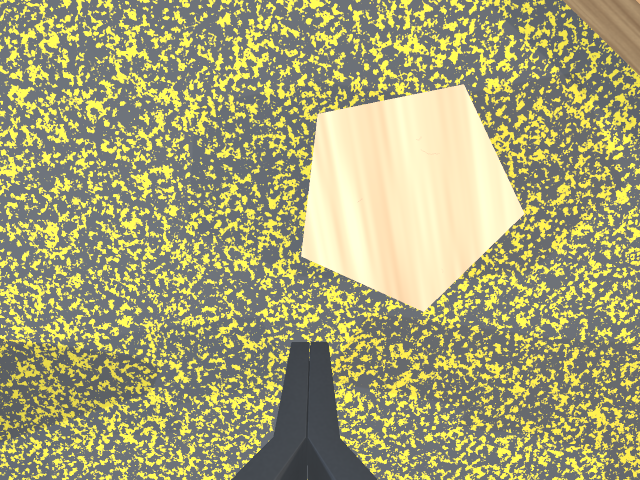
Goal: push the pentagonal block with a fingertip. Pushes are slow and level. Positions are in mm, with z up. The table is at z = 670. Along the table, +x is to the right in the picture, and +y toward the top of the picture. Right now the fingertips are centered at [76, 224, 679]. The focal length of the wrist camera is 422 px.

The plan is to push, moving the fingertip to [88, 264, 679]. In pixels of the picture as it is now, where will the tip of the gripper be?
[359, 214]

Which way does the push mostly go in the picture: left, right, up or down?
up

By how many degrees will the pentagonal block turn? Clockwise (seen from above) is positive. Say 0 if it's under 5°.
19
